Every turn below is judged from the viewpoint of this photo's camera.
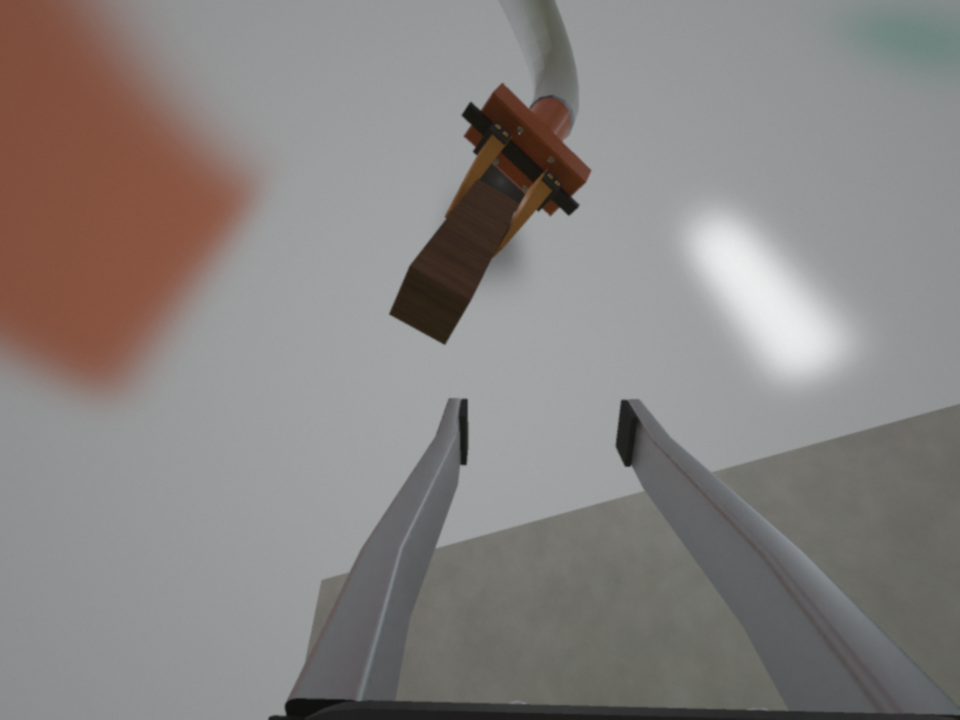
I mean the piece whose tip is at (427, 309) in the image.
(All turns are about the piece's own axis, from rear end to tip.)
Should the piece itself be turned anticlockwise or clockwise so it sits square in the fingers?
clockwise
